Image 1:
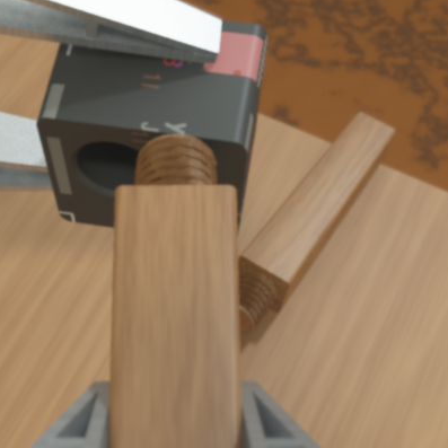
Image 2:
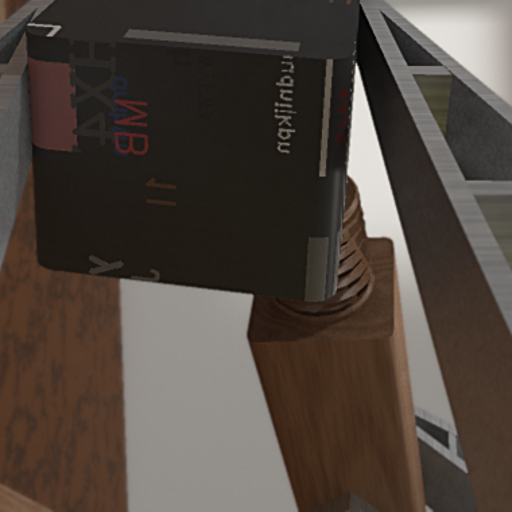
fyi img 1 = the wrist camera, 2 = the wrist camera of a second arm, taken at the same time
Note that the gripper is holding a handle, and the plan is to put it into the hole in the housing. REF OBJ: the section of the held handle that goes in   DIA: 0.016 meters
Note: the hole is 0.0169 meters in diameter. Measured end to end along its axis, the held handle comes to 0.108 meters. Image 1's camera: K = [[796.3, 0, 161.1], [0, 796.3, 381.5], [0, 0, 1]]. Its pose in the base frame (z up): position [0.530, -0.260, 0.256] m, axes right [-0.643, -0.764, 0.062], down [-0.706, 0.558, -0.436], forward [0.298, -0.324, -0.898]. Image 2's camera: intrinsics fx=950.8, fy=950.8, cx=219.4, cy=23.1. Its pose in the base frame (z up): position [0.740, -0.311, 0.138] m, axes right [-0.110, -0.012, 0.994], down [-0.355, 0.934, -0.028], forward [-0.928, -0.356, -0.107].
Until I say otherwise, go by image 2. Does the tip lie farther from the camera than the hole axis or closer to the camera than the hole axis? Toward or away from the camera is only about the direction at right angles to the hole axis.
Farther
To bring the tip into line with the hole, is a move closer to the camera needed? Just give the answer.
Yes
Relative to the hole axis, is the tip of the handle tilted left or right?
Left
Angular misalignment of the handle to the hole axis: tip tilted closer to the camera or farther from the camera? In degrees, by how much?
9 degrees closer
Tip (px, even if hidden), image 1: (175, 164)
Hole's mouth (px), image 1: (115, 171)
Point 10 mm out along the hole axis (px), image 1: (105, 211)
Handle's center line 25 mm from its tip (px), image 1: (175, 260)
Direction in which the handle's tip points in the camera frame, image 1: [0.01, -0.84, 0.55]
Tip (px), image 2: (304, 196)
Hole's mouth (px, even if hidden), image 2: (232, 222)
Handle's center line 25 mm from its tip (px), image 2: (330, 324)
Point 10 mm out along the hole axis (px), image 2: (230, 288)
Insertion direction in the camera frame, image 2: [0.02, -0.94, -0.33]
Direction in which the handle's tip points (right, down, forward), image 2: [-0.20, -0.87, -0.45]
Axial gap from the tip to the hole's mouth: 2 mm
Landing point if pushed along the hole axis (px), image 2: (305, 180)
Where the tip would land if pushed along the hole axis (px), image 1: (178, 153)
